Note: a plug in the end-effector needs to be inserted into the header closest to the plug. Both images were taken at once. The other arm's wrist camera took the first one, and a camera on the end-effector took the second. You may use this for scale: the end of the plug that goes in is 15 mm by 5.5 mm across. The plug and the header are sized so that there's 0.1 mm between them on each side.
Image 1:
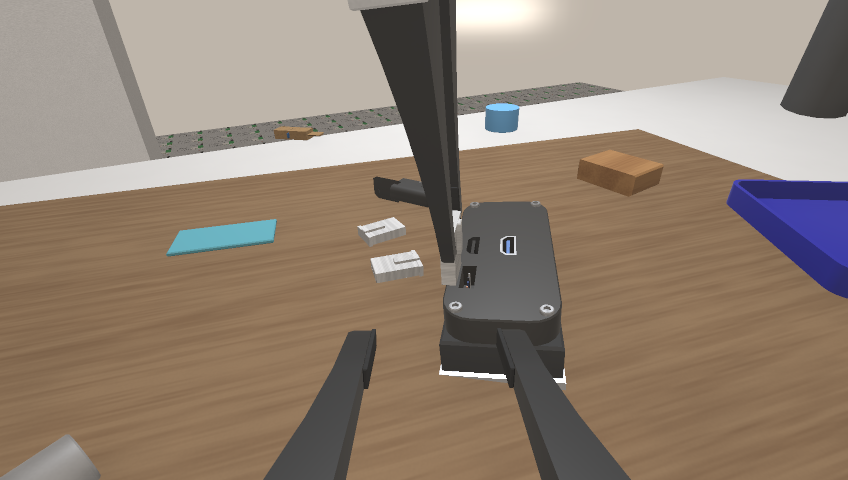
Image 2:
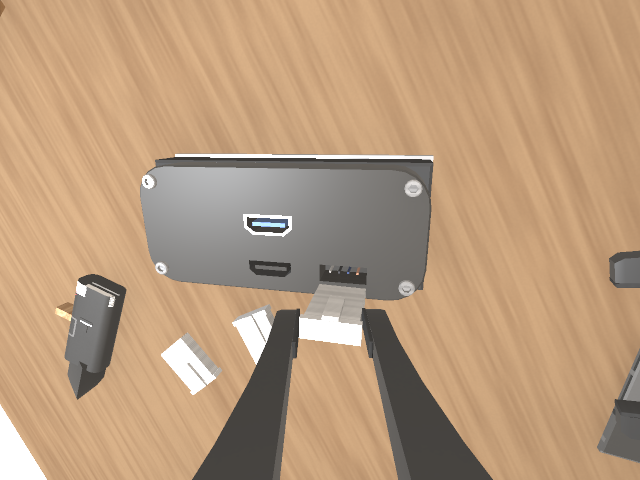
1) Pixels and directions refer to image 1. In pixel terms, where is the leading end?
[451, 274]
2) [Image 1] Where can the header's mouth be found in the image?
[468, 276]
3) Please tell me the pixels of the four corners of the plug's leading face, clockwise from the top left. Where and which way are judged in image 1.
[447, 263], [461, 264], [456, 286], [441, 285]
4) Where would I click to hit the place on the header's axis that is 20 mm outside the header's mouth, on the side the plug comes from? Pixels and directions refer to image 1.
[465, 231]
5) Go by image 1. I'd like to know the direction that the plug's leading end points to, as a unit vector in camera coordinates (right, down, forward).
[0.07, 0.86, 0.51]
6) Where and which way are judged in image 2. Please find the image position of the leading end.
[342, 293]
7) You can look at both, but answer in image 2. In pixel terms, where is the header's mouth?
[342, 274]
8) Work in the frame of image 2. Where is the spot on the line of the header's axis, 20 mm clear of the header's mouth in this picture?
[331, 303]
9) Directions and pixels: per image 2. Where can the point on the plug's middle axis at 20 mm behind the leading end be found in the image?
[332, 324]
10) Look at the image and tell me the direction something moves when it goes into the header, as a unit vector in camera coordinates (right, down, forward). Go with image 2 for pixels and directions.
[0.21, -0.28, 0.93]
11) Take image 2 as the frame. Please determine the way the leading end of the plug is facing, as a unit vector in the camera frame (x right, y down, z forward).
[0.19, -0.25, 0.95]
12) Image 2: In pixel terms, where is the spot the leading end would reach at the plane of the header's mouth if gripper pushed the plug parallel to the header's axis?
[342, 292]
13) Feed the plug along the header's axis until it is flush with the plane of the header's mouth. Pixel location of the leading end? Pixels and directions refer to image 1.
[452, 276]
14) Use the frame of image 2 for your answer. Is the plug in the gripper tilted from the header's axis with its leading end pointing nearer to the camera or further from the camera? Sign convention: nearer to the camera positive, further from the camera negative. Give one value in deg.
-2
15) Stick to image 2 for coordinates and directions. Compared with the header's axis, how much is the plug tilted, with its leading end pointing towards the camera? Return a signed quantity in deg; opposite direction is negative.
-2
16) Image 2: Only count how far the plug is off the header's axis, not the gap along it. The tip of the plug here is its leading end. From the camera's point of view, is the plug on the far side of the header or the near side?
The far side
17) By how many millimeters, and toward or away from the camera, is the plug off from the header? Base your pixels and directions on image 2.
6 mm away from the camera.
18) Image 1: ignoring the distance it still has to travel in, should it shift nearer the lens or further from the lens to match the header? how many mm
nearer the lens, 1 mm
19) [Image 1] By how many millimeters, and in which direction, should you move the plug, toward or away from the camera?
1 mm toward the camera
